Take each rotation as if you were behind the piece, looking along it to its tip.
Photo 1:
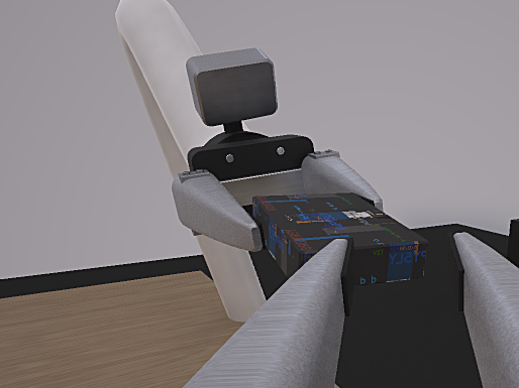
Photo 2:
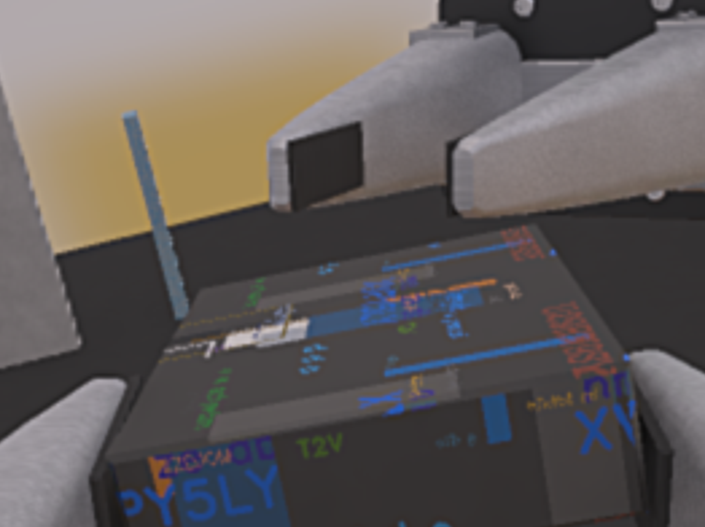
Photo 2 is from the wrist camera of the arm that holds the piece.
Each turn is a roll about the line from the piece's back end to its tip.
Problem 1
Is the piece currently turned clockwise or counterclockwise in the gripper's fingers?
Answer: Counterclockwise
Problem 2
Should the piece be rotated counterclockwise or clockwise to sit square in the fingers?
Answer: Clockwise
